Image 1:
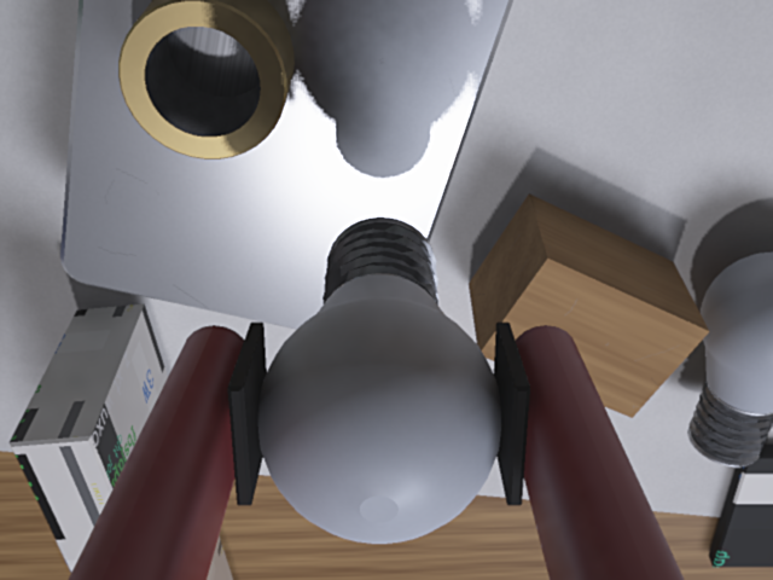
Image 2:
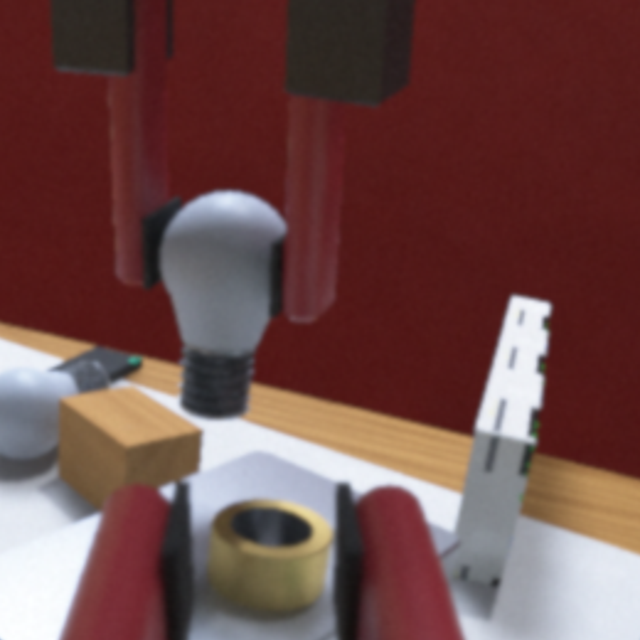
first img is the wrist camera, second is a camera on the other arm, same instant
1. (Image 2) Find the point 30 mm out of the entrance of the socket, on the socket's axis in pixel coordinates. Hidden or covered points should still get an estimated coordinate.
(289, 391)

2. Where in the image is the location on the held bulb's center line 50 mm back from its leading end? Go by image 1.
(379, 508)

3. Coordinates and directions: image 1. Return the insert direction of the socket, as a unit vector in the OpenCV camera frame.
[0.00, -0.56, 0.83]

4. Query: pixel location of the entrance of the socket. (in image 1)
(202, 83)

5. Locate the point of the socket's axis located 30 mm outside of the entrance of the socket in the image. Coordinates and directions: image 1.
(159, 173)

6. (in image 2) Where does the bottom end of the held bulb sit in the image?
(213, 408)

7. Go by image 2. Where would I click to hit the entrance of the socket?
(272, 526)

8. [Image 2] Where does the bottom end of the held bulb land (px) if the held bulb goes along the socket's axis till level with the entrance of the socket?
(209, 453)

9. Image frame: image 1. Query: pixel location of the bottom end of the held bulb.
(381, 261)

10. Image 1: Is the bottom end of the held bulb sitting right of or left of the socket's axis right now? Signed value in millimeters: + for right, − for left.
31.8

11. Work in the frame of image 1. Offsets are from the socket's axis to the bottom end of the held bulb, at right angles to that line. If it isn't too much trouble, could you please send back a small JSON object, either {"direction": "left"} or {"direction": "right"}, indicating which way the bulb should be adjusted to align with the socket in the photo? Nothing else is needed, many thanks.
{"direction": "left"}

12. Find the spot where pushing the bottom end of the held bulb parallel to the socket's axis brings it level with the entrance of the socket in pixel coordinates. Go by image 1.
(381, 224)

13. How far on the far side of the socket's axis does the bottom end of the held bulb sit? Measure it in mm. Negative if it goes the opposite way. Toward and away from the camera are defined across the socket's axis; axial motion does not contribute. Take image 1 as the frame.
17.3

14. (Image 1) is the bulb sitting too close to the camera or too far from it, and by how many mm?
too far from the camera, 17.3 mm
